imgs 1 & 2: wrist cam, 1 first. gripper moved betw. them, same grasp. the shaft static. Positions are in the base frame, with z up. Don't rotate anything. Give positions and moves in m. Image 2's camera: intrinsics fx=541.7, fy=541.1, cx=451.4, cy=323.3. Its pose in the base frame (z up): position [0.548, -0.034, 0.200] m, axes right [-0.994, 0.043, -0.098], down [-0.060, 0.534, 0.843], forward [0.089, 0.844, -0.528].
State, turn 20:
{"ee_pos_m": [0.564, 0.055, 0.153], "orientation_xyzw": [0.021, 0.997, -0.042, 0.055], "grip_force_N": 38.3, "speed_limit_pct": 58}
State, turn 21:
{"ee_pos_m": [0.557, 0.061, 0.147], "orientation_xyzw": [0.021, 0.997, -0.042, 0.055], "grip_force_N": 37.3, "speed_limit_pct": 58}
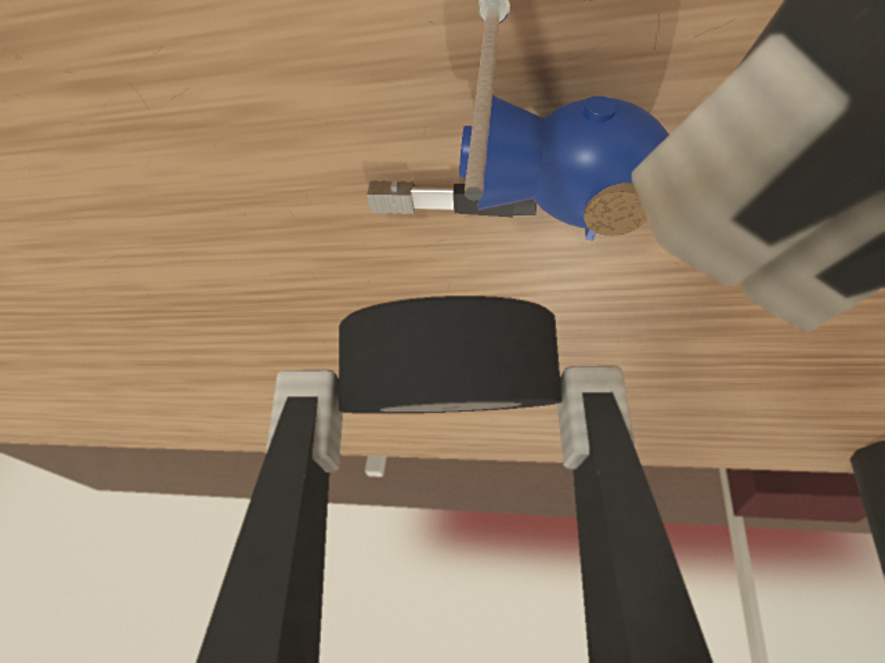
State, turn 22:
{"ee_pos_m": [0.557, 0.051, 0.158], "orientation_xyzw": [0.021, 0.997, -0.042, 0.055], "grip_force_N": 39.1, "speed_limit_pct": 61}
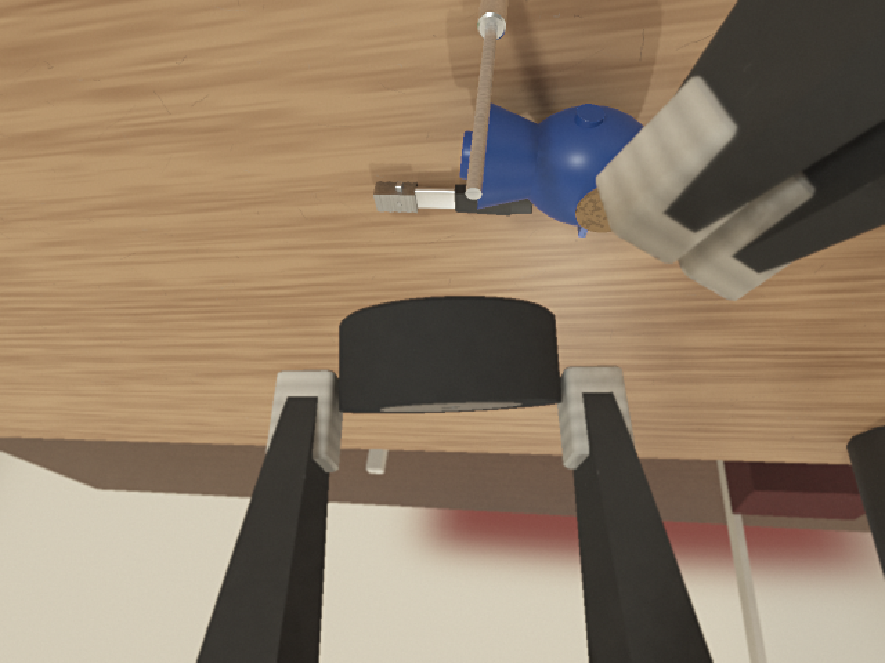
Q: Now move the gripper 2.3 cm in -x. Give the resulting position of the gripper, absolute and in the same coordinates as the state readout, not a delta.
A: [0.534, 0.051, 0.158]
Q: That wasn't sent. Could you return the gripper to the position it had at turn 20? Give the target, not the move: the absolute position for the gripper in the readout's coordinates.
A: [0.564, 0.055, 0.153]
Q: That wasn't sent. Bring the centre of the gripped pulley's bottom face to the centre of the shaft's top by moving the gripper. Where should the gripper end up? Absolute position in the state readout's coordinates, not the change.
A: [0.555, 0.048, 0.129]
